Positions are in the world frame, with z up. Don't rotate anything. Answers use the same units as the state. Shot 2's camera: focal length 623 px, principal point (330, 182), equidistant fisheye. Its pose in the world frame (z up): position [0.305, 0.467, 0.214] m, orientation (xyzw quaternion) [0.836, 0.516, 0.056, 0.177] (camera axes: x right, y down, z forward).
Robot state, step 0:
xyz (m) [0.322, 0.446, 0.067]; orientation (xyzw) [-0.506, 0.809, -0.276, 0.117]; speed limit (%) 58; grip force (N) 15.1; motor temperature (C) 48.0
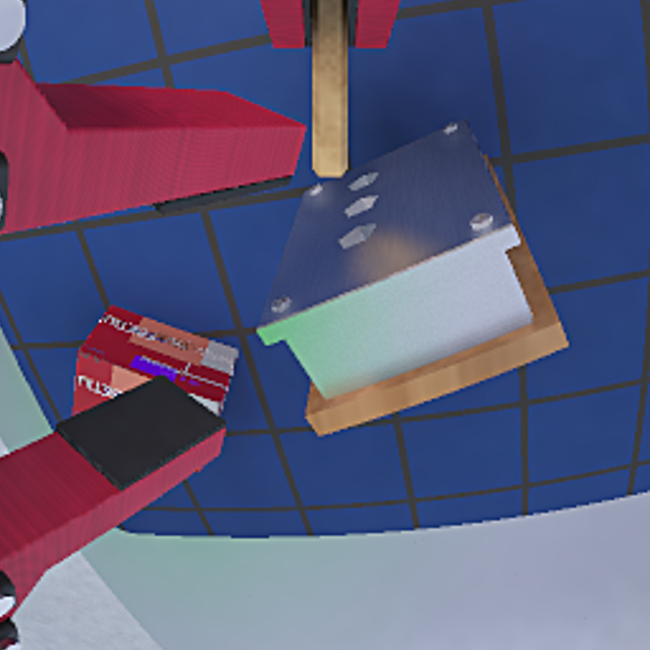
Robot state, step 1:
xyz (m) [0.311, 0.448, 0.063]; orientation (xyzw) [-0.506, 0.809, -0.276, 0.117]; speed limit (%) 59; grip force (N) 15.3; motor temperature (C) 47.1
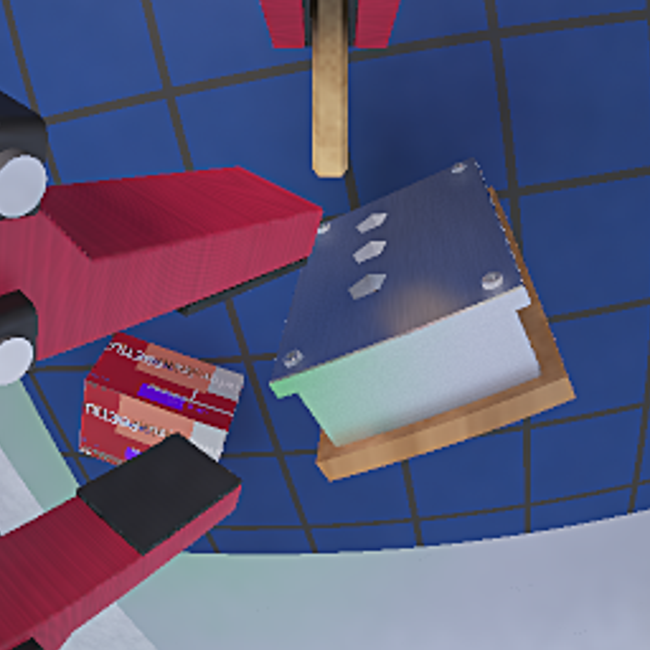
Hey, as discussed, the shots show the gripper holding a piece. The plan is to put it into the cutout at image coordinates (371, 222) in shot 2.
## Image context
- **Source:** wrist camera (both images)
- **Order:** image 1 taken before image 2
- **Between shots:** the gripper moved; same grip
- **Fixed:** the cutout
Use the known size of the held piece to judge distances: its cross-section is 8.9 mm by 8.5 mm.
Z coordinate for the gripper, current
0.063

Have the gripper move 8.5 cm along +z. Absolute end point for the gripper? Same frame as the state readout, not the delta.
[0.311, 0.448, 0.148]
